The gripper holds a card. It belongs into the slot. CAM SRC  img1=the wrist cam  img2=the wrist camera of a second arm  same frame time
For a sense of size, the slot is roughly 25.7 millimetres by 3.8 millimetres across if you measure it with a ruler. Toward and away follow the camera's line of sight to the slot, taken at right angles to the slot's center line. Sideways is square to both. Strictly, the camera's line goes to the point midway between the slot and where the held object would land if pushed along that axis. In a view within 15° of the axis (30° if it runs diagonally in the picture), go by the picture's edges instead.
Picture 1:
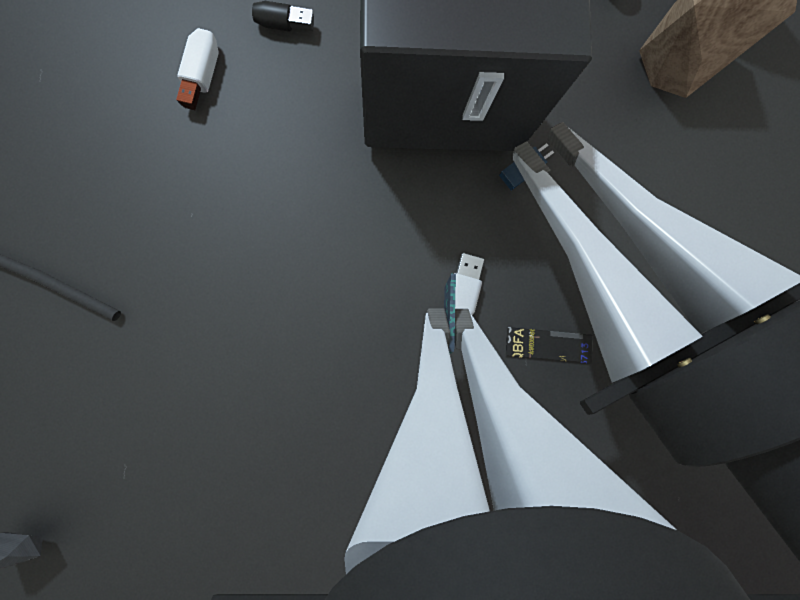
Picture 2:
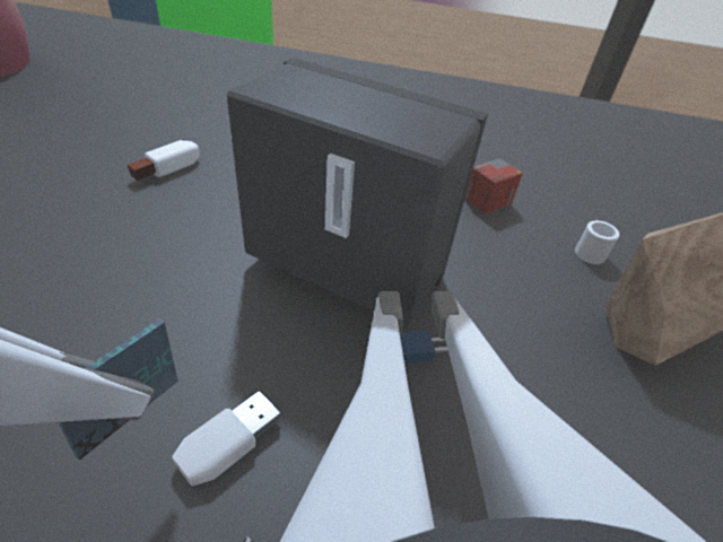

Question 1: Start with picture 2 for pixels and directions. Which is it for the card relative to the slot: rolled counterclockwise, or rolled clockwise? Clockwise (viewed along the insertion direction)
counterclockwise

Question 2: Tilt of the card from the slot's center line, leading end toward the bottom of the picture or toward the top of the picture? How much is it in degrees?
down, 5.9°

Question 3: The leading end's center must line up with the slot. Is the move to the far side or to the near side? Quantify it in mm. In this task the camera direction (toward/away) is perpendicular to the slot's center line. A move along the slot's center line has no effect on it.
near side, 19.2 mm

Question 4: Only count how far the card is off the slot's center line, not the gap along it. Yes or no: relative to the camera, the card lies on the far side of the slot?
Yes
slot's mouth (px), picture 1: (481, 101)
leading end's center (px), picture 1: (449, 280)
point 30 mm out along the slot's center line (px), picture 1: (482, 170)
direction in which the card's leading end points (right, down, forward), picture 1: [0.05, -0.98, 0.19]
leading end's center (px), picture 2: (169, 351)
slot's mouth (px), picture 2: (337, 199)
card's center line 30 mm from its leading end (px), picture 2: (70, 424)
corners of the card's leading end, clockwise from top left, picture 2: (159, 318), (165, 321), (178, 380), (173, 377)
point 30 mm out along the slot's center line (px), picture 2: (289, 243)
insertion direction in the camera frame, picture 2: [0.48, -0.58, 0.66]
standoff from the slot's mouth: 73.8 mm
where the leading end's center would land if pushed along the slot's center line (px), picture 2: (310, 223)
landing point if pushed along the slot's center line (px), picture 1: (448, 119)

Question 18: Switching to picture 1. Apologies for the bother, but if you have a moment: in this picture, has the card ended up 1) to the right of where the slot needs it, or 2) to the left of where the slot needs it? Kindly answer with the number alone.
2

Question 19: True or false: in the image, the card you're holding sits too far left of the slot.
True
